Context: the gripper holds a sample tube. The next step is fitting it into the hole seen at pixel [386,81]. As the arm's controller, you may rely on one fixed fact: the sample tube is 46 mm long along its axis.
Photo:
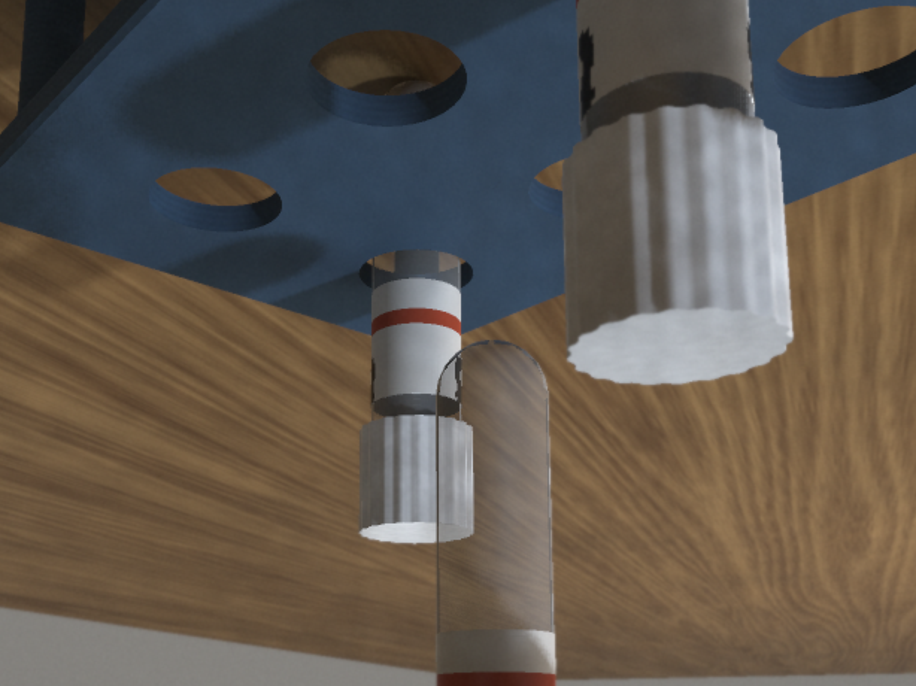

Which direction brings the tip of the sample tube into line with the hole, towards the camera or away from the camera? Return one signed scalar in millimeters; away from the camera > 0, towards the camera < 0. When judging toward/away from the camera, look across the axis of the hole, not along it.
-12.1
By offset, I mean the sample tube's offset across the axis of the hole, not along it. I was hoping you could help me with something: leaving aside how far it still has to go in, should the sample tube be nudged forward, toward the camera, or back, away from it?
forward
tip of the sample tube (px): (491, 344)
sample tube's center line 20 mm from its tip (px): (494, 602)
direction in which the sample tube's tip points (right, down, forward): [0.00, -0.98, 0.19]
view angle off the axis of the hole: 57°
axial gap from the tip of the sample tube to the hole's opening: 14.5 mm
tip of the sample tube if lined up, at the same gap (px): (385, 280)
